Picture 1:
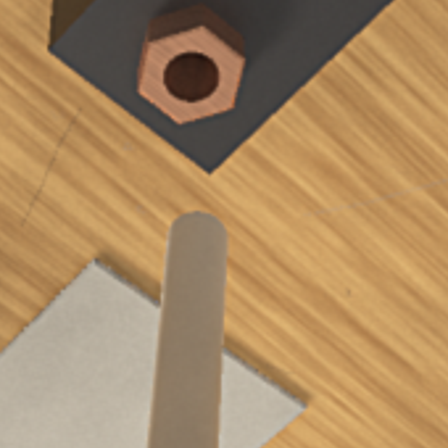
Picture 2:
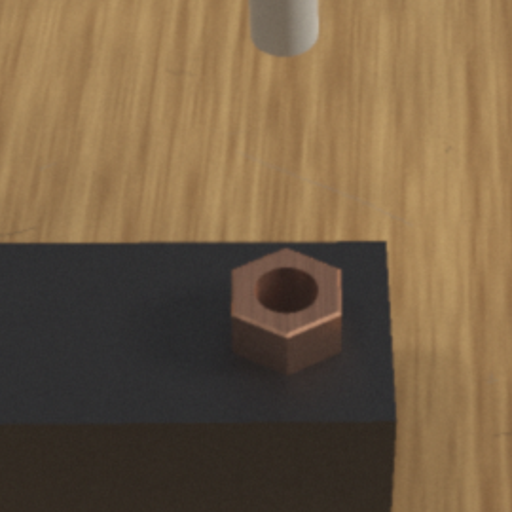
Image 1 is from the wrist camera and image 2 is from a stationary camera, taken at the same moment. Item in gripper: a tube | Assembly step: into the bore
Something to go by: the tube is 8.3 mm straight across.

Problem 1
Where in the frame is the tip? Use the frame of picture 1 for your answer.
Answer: [197, 238]
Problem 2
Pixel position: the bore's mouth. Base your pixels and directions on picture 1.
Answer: [191, 77]
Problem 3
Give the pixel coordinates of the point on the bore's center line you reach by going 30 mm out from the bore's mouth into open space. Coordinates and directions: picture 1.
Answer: [195, 180]
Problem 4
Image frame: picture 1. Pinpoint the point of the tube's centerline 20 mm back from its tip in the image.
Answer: [191, 315]
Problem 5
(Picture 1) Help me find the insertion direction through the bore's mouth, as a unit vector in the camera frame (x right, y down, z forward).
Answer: [0.00, -0.64, 0.77]
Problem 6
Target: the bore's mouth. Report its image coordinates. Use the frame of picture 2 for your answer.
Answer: [286, 290]
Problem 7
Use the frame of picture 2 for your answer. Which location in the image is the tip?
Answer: [284, 32]
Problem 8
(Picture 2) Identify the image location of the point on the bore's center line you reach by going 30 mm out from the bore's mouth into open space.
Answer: [285, 124]
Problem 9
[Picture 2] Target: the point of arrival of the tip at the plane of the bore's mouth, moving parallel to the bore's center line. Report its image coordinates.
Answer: [285, 290]
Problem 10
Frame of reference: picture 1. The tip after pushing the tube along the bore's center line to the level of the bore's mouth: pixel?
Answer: [191, 75]
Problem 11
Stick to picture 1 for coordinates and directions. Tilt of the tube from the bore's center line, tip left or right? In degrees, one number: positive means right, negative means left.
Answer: 3.1
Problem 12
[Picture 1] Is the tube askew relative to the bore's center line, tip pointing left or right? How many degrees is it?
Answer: 3.1 deg right
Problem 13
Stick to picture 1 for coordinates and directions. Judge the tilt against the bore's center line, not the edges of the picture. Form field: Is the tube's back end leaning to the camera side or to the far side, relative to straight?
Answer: The back end leans 4.6° to the camera side.
